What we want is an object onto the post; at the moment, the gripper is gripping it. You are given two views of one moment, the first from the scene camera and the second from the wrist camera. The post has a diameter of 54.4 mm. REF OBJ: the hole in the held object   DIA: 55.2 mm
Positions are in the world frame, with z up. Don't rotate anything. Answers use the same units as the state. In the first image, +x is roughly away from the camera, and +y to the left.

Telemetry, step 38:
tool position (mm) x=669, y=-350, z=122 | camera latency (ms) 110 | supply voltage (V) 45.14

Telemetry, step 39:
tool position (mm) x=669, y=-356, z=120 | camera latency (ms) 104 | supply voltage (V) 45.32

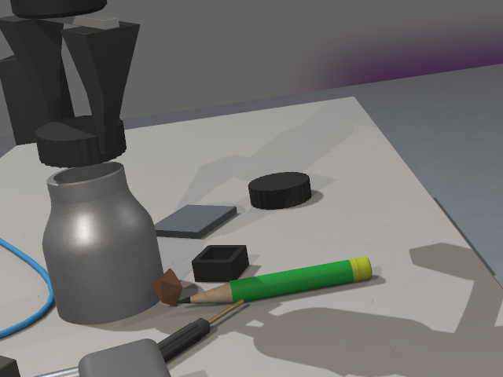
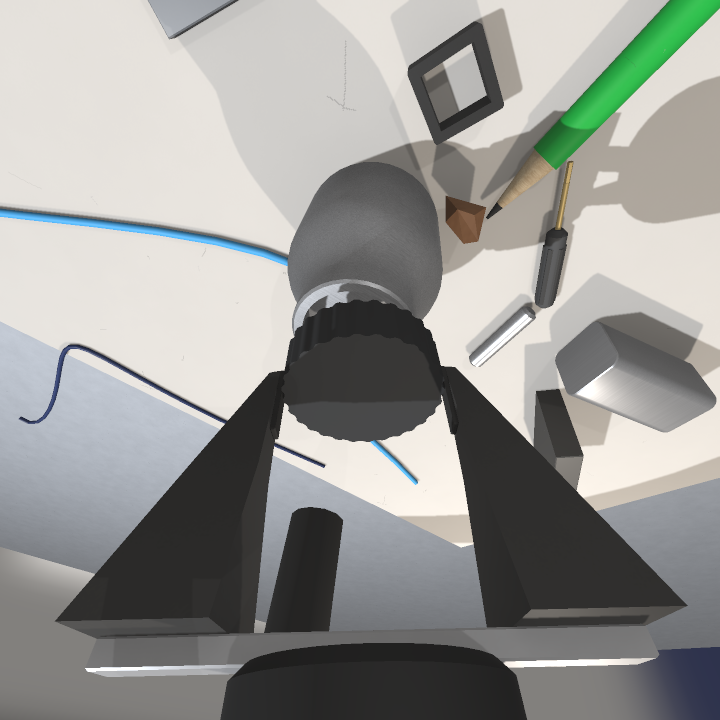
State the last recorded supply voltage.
45.32 V

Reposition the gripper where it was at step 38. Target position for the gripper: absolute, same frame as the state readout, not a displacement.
x=669, y=-350, z=122

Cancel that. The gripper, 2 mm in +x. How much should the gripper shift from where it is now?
x=2, y=0, z=0
